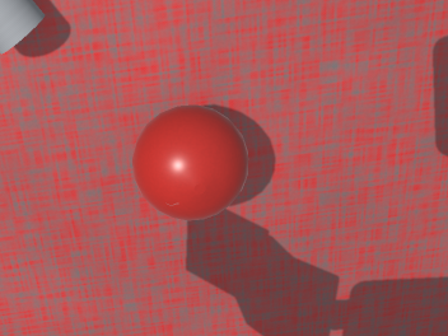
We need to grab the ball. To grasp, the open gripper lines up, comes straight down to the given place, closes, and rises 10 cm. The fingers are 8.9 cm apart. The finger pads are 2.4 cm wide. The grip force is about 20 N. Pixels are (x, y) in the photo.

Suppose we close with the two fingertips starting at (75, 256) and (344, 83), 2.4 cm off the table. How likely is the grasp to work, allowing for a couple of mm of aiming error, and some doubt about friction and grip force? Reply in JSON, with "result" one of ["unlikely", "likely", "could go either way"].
{"result": "could go either way"}
